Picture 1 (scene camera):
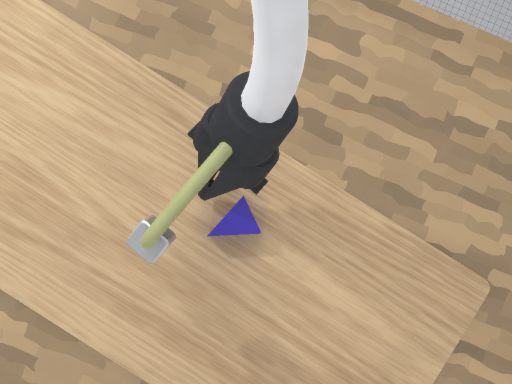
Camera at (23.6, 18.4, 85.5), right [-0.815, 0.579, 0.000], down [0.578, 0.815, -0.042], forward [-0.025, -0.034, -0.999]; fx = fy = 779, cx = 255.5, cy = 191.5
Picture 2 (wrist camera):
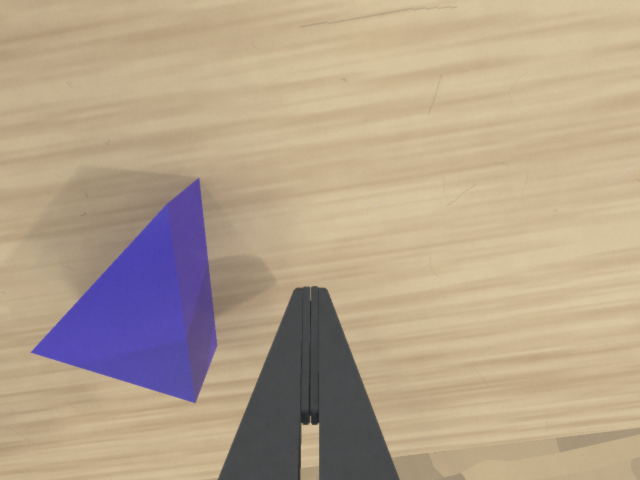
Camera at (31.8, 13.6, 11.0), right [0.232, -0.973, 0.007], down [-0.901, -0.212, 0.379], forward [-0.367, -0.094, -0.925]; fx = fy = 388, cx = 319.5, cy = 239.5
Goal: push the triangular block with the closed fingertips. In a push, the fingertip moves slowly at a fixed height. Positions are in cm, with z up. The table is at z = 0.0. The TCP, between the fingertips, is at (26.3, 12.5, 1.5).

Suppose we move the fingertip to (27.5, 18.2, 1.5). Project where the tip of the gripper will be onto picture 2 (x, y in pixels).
(105, 211)

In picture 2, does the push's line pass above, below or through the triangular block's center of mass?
Above it

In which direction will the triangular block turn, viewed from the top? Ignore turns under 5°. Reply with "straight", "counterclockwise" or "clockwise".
counterclockwise
